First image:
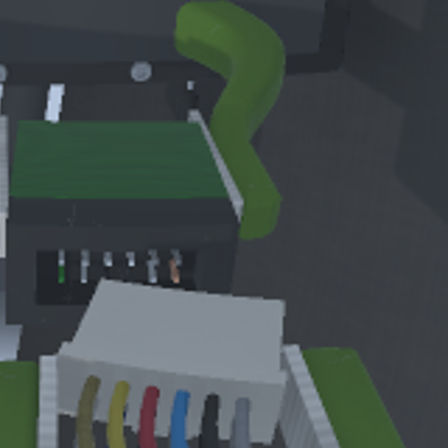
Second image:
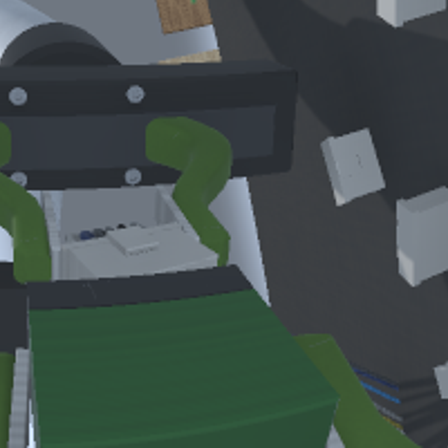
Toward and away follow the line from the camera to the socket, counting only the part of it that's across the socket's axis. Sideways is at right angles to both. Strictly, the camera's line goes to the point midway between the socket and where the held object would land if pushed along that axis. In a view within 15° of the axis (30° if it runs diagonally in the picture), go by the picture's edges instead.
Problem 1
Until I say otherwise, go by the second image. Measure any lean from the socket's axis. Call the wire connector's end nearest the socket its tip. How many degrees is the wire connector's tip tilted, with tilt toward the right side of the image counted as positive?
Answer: 15°
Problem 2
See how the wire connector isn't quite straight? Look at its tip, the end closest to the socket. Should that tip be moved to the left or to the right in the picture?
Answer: Left
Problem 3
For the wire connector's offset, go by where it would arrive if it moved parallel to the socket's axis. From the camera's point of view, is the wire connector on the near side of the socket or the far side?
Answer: The far side.
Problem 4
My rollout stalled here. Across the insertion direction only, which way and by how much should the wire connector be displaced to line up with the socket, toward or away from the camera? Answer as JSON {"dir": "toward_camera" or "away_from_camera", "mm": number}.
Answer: {"dir": "toward_camera", "mm": 4}
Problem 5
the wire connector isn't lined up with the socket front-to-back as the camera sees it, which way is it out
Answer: back, away from the camera
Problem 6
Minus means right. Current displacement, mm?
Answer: -6 mm
